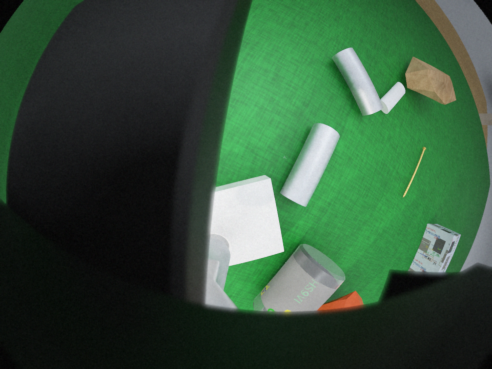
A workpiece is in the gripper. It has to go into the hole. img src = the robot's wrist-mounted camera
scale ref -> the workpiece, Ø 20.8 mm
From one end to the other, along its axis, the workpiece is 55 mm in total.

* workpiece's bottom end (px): [212, 255]
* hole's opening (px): [214, 248]
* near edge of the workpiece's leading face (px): [214, 238]
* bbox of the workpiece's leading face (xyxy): [195, 238, 230, 271]
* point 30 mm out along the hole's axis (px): [211, 275]
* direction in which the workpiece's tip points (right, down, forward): [-0.02, 0.00, 1.00]

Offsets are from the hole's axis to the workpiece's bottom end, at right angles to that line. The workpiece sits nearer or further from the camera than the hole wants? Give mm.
Nearer, 6.6 mm.

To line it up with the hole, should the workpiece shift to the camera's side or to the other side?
the other side

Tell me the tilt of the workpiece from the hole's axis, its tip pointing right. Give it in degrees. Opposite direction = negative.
8
